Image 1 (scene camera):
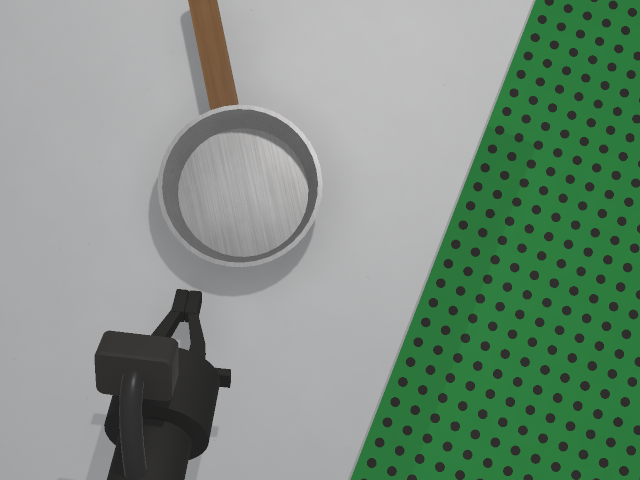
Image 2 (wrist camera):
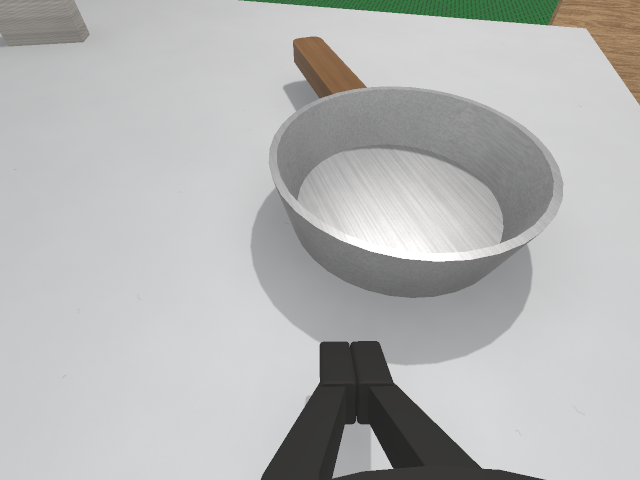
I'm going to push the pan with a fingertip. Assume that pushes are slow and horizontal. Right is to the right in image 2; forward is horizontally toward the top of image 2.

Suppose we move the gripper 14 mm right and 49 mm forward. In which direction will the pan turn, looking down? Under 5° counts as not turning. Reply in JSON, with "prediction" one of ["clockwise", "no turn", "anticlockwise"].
{"prediction": "no turn"}

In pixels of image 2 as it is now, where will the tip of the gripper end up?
[376, 245]

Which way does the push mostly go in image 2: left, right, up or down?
up

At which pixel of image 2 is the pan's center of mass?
[392, 178]

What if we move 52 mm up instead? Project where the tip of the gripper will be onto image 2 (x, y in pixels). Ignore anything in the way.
[365, 263]
